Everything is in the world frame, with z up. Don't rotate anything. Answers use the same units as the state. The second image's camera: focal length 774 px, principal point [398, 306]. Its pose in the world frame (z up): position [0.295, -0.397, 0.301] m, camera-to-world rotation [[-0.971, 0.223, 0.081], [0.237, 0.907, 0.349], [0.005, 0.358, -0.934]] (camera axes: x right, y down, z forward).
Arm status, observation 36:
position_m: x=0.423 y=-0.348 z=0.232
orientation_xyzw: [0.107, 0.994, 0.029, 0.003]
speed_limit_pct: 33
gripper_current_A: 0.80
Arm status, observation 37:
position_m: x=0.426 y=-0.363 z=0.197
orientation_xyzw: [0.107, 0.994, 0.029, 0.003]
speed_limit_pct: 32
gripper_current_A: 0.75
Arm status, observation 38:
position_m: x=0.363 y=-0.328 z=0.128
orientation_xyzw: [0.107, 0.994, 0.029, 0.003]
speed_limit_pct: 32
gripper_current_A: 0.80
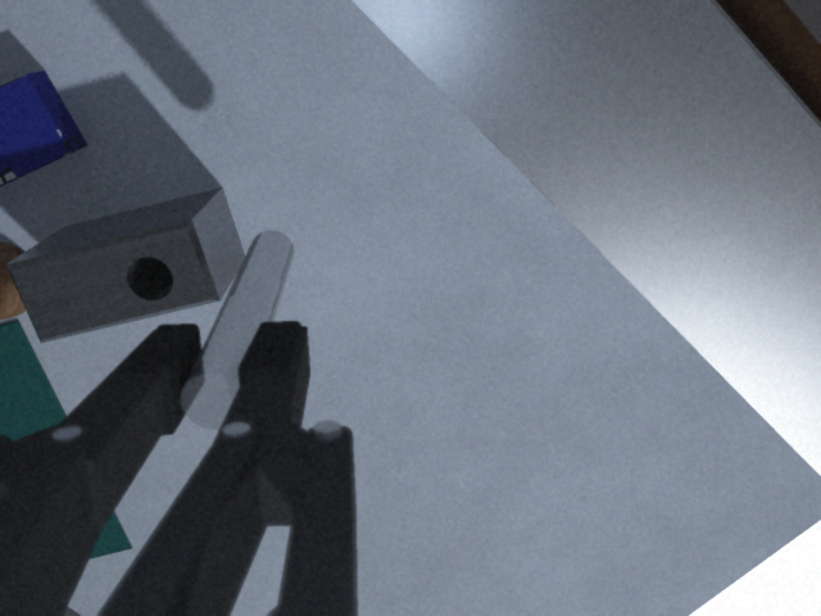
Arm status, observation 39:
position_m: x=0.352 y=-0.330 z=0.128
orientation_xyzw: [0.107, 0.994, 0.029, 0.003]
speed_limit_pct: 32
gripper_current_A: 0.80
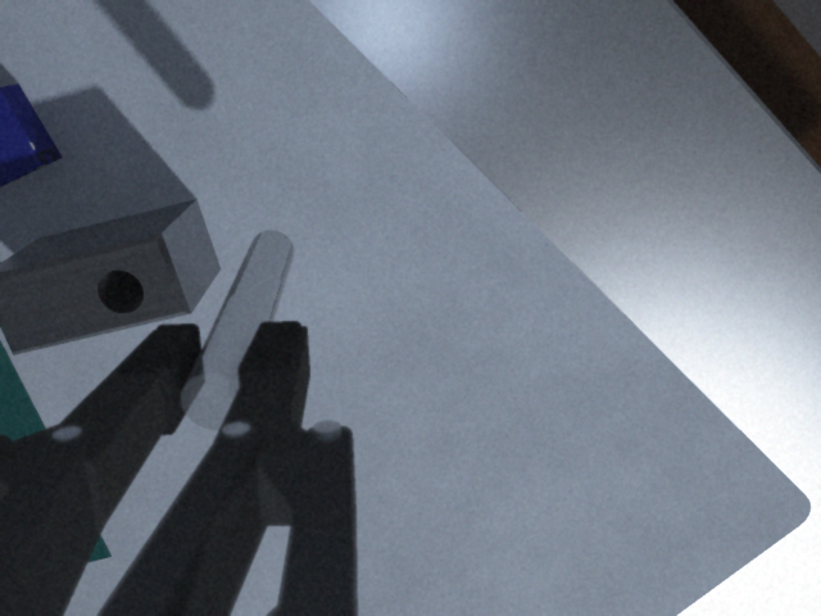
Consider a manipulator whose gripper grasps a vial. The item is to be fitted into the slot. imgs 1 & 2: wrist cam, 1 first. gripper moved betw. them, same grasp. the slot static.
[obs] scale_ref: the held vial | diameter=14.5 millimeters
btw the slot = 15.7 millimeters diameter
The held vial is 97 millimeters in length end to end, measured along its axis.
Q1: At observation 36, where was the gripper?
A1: x=0.423 y=-0.348 z=0.232
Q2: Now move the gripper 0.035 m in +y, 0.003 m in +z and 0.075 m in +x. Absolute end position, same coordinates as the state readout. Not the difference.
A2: x=0.427 y=-0.295 z=0.131
